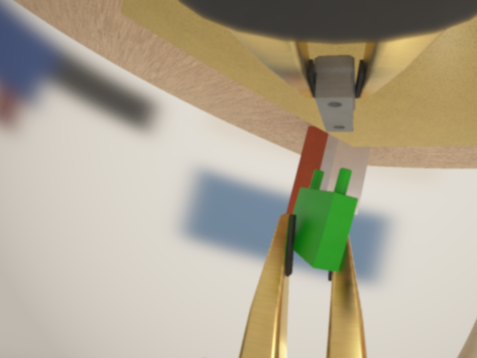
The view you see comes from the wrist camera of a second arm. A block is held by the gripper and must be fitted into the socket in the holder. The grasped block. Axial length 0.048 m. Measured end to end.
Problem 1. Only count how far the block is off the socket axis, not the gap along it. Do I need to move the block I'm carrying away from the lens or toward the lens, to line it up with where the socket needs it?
I need to move it toward the lens.
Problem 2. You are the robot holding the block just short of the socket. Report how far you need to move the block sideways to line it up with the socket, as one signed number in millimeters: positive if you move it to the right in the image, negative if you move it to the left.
+2.4 mm
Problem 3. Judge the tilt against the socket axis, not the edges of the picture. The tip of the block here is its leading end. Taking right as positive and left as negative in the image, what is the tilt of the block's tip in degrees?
14°
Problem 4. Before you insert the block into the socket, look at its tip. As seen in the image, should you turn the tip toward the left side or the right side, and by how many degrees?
The left side, 14 degrees
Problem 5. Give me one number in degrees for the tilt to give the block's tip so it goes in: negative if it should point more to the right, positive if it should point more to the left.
+14°
